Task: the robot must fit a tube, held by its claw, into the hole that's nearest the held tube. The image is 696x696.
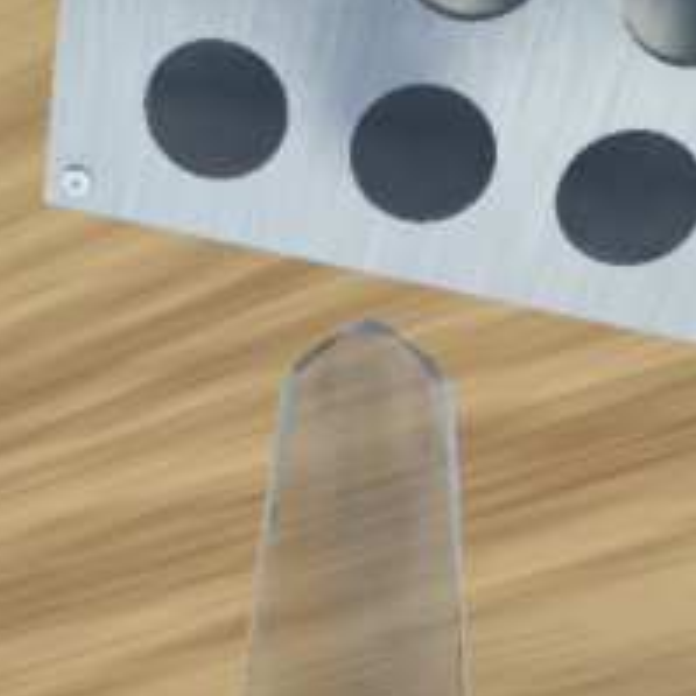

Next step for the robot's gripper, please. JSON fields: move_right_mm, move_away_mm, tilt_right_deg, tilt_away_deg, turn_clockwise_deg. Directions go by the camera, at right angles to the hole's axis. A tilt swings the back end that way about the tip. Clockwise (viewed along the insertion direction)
{"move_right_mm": 4.1, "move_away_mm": -1.4, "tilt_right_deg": -3, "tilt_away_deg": 1, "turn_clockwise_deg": 0}
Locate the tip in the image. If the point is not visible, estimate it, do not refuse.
(368, 333)
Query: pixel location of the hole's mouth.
(422, 155)
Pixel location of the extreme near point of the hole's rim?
(432, 84)
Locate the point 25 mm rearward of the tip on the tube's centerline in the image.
(364, 441)
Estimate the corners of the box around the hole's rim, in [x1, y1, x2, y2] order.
[349, 83, 496, 222]
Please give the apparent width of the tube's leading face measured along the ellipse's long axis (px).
40
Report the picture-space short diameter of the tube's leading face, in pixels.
35
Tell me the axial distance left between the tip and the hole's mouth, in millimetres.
54.5
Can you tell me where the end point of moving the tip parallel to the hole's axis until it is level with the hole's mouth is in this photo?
(395, 160)
